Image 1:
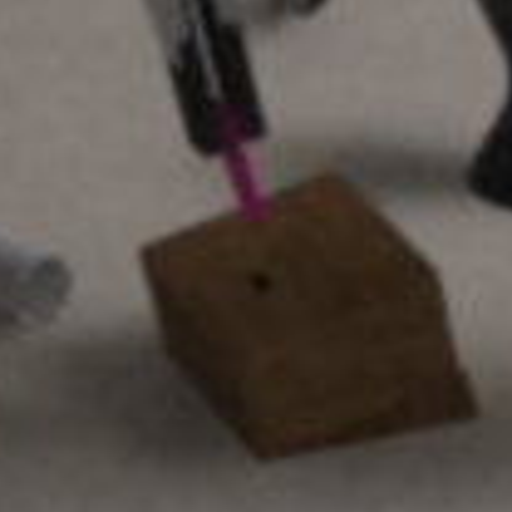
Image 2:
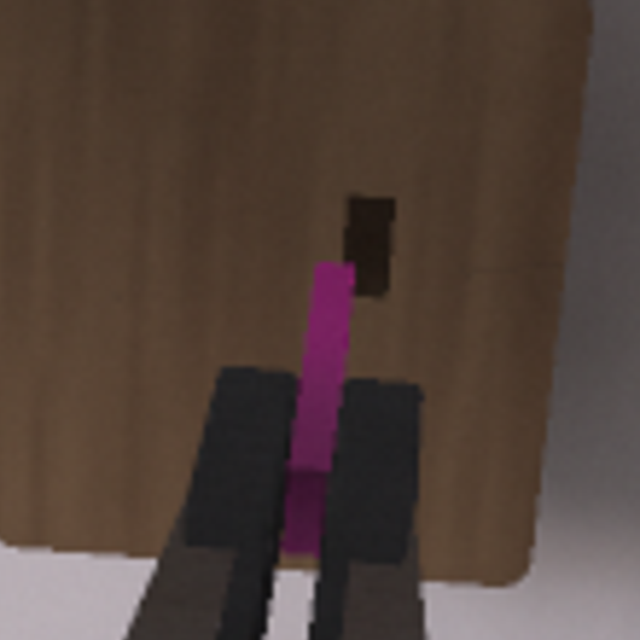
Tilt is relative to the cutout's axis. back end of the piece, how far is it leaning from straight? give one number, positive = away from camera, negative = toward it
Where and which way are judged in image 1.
+13°
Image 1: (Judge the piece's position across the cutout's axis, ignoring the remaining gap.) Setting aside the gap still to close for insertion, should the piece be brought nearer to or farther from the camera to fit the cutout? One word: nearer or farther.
farther
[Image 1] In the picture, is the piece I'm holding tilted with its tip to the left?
No
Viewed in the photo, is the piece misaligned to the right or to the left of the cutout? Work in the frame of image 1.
Right
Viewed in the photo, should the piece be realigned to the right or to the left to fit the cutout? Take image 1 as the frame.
Left
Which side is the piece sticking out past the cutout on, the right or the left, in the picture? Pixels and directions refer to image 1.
right
